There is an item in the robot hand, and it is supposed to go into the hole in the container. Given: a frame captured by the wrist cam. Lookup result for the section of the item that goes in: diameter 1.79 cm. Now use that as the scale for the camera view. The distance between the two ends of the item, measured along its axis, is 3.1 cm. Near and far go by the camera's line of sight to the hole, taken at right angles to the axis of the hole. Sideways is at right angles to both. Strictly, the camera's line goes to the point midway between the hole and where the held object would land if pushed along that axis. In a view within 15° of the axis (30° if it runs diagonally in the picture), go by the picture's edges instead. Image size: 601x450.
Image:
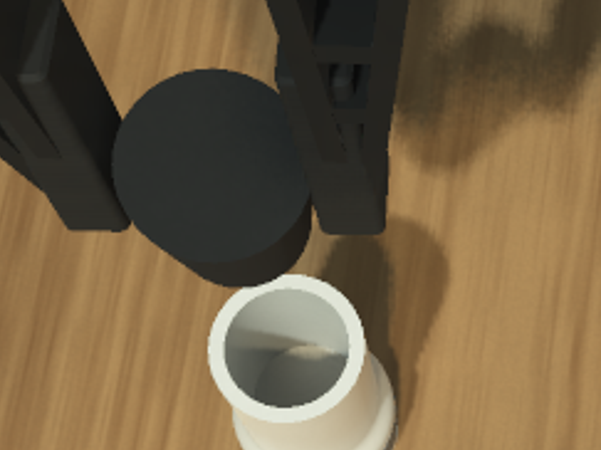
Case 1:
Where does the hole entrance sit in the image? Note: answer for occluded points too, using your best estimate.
(286, 347)
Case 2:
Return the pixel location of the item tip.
(240, 217)
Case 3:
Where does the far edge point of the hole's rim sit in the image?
(263, 293)
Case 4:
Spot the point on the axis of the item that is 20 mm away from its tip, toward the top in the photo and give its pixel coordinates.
(224, 186)
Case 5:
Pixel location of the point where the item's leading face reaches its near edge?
(268, 282)
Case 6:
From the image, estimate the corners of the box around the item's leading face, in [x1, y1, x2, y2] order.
[167, 147, 311, 288]
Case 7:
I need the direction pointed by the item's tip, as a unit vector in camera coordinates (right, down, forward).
[-0.15, 0.06, 0.99]
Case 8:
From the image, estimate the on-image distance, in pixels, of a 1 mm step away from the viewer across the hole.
6.5
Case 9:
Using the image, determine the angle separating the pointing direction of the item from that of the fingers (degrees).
21
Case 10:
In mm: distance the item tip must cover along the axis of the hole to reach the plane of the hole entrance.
46 mm
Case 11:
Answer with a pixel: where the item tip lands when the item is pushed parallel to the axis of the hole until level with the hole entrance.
(287, 329)
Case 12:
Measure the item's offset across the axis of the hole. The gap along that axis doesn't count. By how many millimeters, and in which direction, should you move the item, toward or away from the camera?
3 mm toward the camera
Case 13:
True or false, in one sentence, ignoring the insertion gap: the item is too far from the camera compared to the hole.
True, it is too far from the camera.
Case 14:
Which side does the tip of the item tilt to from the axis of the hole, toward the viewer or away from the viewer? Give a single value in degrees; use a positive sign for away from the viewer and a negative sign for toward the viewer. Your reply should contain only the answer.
+12
